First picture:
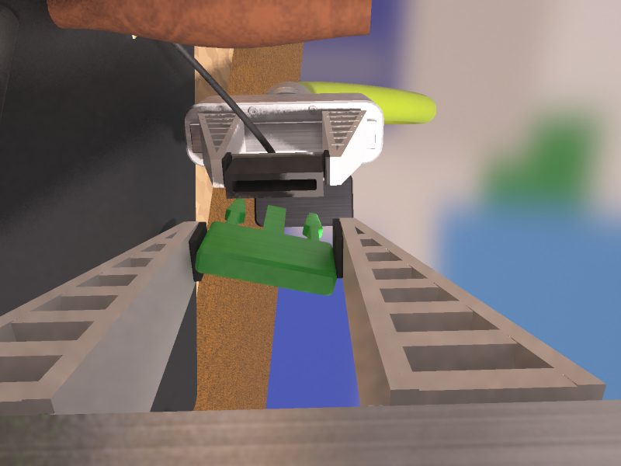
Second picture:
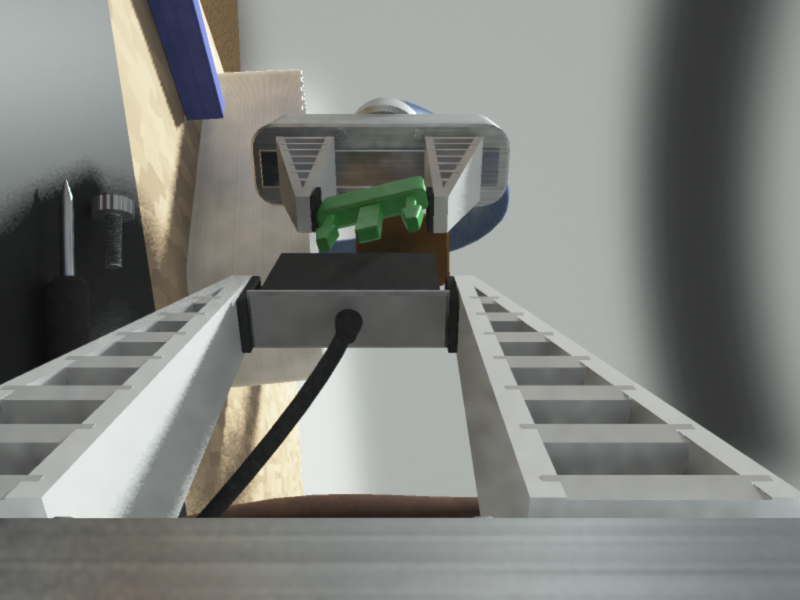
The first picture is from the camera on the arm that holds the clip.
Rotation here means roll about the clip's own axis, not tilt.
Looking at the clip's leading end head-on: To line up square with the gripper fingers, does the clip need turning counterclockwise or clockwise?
Clockwise
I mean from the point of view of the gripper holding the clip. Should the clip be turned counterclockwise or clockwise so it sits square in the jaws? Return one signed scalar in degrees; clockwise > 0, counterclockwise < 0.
-13.3
